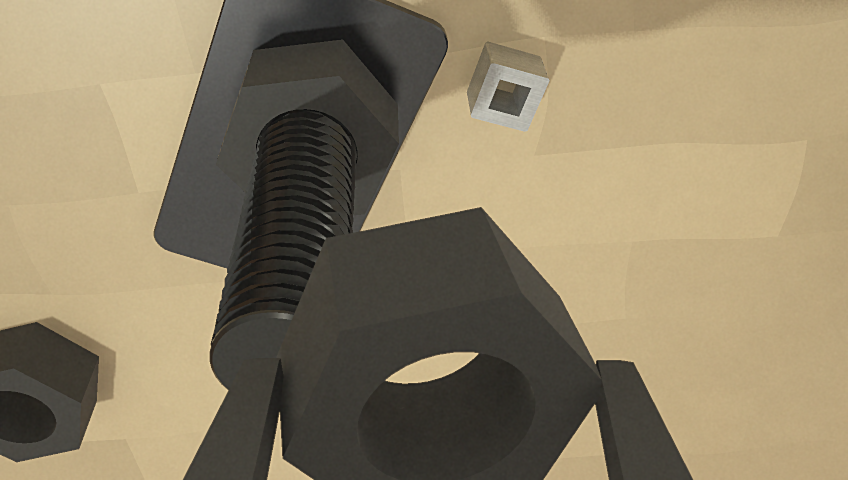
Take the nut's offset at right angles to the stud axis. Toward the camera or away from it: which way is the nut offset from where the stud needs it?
Toward
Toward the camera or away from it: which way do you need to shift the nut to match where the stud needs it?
Away
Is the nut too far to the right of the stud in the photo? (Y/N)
Y
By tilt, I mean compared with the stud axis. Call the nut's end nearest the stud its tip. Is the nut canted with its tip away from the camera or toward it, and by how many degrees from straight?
Tip away from the camera, 4°
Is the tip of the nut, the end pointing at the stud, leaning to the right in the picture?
No
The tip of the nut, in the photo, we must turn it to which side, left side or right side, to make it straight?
right
